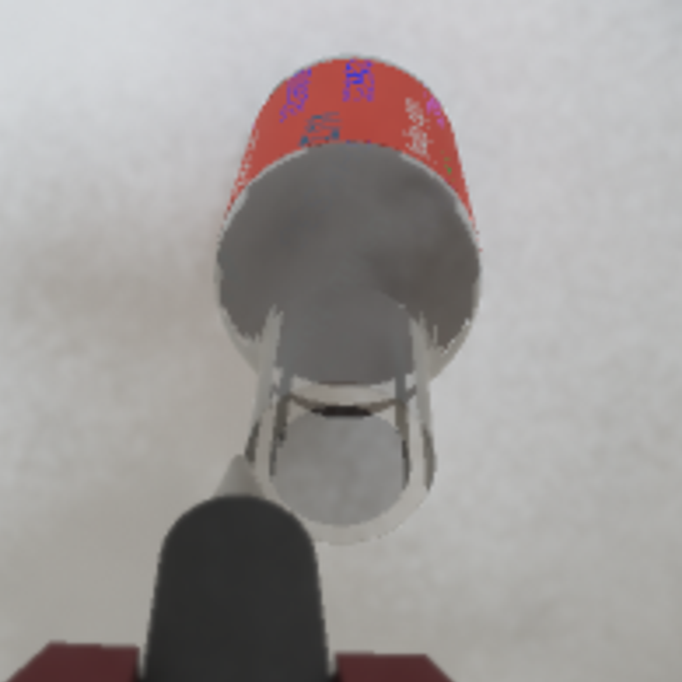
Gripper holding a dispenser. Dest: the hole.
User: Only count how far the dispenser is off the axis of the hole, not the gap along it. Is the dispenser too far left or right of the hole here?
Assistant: left

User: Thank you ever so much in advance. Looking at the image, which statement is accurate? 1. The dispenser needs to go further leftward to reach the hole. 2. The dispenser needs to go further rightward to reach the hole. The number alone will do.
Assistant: 2

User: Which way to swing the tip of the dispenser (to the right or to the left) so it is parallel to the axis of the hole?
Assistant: right

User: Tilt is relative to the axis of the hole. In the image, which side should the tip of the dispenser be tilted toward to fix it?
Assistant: Right

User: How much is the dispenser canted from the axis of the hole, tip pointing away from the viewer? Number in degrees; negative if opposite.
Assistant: 11

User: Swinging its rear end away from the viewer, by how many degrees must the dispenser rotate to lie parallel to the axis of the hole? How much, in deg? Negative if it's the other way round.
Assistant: 11

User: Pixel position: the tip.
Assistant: (239, 463)

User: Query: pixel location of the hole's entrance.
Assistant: (339, 467)

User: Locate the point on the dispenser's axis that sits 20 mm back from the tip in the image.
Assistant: (238, 537)

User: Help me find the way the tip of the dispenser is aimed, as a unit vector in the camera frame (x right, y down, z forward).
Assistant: [-0.02, -0.21, 0.98]

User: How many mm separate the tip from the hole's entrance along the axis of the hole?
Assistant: 0 mm

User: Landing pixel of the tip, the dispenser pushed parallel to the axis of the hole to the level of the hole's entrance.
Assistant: (240, 461)
